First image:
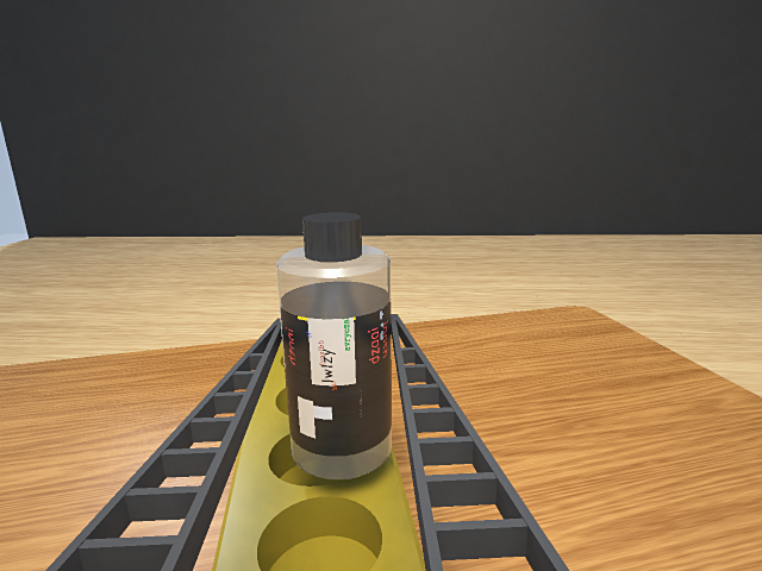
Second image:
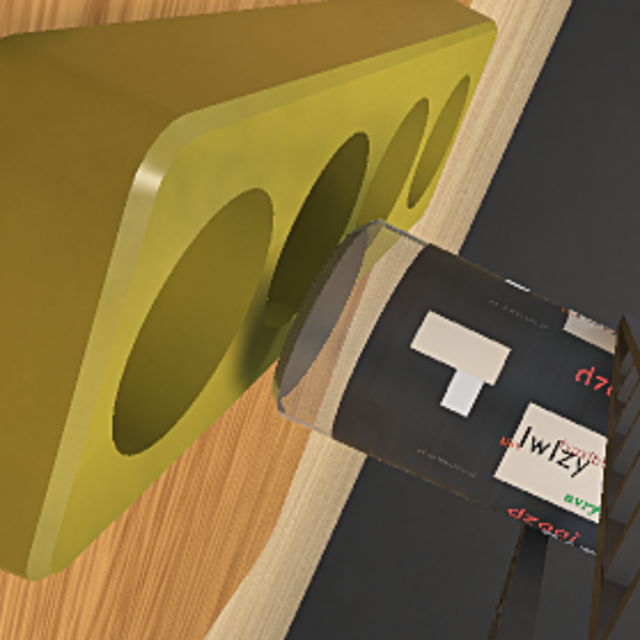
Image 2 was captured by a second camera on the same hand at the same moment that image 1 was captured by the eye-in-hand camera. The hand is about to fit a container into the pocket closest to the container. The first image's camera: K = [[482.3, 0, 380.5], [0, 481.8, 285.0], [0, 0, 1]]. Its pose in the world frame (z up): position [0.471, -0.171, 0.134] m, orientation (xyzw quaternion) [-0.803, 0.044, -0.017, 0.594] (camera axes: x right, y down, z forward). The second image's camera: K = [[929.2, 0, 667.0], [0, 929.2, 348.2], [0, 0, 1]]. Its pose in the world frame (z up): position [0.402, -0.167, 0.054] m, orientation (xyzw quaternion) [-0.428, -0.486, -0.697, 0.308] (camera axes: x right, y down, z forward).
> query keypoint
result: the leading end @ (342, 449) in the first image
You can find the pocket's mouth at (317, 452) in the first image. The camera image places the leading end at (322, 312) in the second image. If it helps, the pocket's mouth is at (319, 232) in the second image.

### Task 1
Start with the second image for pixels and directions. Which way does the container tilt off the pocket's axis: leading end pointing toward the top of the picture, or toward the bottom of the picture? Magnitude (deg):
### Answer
up, 1°
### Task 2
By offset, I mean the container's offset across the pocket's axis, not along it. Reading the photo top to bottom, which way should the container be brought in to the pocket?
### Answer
Toward the top
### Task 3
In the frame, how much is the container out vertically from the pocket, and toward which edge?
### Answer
12 mm, toward the bottom edge
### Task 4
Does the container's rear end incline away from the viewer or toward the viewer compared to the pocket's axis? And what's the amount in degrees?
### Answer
toward, 1°
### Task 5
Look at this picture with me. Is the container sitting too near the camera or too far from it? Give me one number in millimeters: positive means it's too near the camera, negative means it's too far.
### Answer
+4 mm
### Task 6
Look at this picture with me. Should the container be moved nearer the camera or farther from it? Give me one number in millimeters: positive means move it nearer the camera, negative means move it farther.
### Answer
-4 mm
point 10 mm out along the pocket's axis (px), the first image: (316, 430)
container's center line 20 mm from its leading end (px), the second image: (434, 363)
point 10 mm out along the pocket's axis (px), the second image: (375, 257)
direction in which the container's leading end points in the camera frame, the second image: [-0.89, -0.43, -0.15]
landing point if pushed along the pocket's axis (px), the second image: (282, 294)
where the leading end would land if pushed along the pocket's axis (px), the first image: (343, 465)
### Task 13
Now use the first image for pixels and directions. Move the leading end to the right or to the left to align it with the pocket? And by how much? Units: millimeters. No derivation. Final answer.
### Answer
left, 9 mm
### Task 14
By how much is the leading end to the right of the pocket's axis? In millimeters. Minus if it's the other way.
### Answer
9
